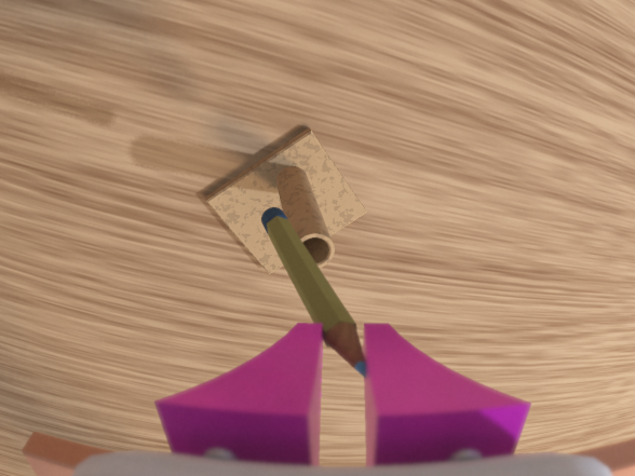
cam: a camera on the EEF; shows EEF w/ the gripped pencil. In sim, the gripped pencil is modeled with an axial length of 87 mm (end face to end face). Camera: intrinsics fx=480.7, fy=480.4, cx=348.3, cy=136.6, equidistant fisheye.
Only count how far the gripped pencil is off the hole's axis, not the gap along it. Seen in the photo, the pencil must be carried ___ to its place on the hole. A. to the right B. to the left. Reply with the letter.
A

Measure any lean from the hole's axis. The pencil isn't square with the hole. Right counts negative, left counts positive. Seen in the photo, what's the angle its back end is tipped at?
-8.3°

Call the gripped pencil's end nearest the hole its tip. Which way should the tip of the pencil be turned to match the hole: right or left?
Right

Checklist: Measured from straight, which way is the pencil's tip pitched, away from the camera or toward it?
The tip is pitched 2.7° away from the camera.

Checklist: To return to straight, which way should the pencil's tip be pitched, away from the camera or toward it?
The tip should be pitched 2.7° toward the camera.

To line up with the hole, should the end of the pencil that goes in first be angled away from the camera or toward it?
toward

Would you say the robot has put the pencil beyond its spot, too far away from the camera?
No

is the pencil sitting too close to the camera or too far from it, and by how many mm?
too close to the camera, 19.8 mm

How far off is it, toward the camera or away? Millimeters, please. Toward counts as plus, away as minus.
+19.8 mm
